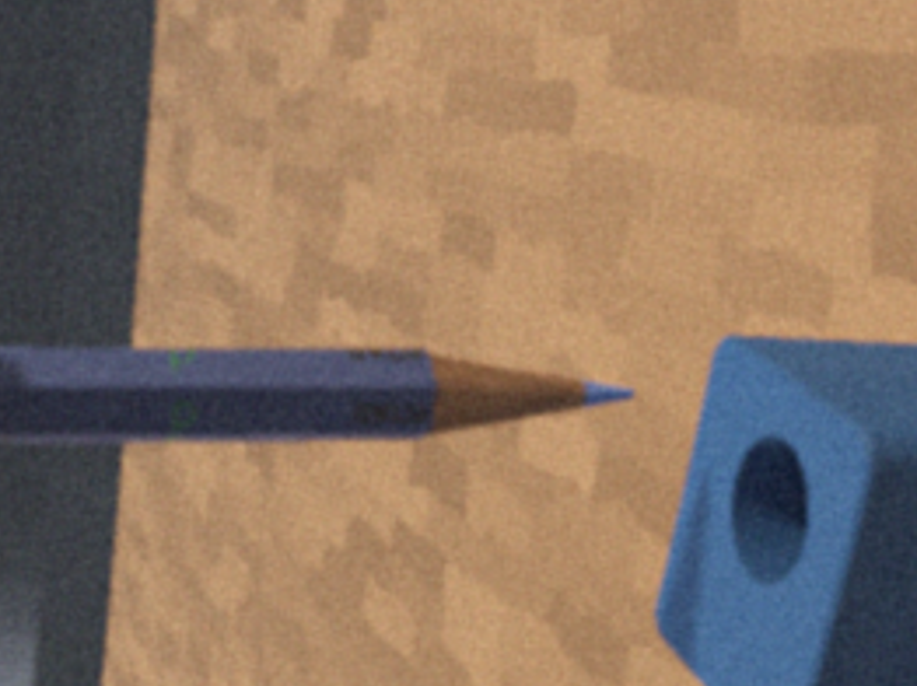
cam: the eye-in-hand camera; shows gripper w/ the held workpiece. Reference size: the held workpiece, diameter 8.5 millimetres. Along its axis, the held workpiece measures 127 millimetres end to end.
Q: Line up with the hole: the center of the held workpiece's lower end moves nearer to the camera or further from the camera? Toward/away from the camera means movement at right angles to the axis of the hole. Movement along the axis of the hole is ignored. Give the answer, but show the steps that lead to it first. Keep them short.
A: Leading end at (632, 394), hole at (768, 510)
Gap along the axis ≈ 9.1 mm
Pushed straight in, it lands at (718, 396)
Its miss has a component of 54.0 px further from the camera
Scale that way ≈ 5.69 px/mm
Offset = 54.0 / 5.69 = 9.5 mm
Answer: nearer

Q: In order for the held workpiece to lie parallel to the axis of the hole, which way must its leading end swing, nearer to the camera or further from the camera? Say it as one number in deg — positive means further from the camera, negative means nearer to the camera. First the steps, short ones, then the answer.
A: If it were straight, the held workpiece would be seen about 62° from end-on
It's seen about 66° from end-on
Its rear end leans 66 - 62 = 4° further from the camera, so its leading end points nearer to the camera
Answer: 4
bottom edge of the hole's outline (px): (765, 585)
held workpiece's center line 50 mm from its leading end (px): (79, 395)
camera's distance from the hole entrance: 16.2 cm
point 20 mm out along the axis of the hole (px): (566, 509)
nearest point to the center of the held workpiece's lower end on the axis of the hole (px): (680, 510)
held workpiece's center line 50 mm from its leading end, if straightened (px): (85, 373)
